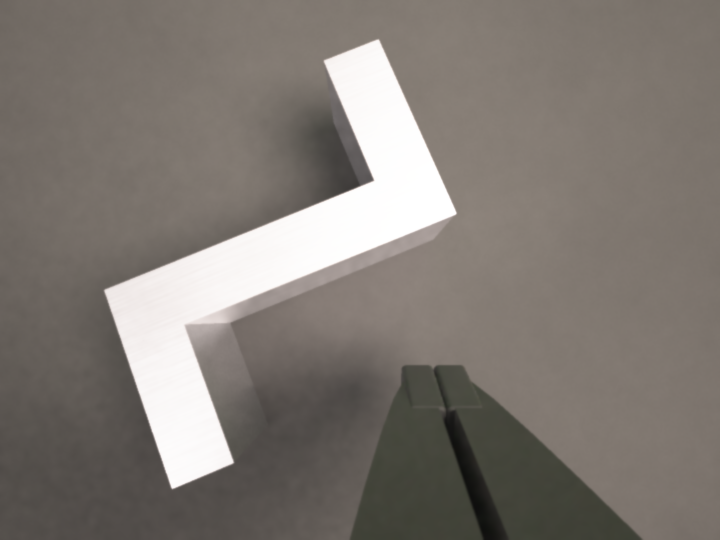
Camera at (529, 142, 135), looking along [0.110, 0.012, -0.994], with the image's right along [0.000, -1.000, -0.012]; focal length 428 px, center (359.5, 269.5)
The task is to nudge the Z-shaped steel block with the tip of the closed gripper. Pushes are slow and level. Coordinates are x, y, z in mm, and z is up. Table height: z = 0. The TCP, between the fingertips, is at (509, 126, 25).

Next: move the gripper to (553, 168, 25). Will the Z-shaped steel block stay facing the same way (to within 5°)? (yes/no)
no

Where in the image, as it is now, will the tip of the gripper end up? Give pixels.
(265, 225)

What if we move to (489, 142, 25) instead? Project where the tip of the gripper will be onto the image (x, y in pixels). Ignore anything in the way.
(366, 482)

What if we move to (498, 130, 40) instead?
(425, 464)

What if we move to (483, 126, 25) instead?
(433, 507)
